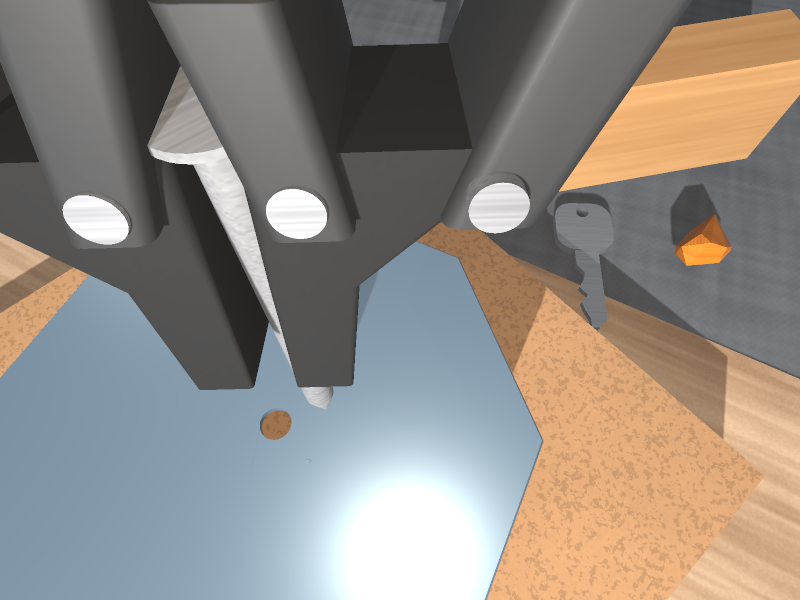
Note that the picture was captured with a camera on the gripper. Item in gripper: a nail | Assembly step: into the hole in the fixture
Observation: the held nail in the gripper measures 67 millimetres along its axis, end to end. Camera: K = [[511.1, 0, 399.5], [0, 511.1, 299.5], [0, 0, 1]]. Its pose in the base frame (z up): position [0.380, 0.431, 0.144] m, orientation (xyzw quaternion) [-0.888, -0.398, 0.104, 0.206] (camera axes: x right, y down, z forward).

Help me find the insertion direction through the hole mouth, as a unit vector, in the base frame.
[0.00, 0.00, -1.00]
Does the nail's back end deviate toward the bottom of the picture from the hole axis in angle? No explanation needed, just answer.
no
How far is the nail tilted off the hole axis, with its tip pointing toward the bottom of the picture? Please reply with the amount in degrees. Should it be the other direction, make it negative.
5
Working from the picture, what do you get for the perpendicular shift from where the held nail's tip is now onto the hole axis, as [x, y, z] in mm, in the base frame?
[-6.1, -9.1, 0.0]
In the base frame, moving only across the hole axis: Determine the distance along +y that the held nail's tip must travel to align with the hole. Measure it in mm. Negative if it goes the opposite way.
-9.1
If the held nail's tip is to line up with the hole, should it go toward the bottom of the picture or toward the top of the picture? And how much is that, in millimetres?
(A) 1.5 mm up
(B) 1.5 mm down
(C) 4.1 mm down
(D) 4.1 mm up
B
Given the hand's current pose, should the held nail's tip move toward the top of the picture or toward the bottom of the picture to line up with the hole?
down
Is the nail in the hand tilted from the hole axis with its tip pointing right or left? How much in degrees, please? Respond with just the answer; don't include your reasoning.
0 deg
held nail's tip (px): (325,407)
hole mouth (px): (275,423)
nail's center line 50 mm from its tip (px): (257,242)
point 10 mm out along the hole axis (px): (262,410)
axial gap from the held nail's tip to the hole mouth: 6.7 mm
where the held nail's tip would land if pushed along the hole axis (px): (330,416)
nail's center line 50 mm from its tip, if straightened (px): (251,278)
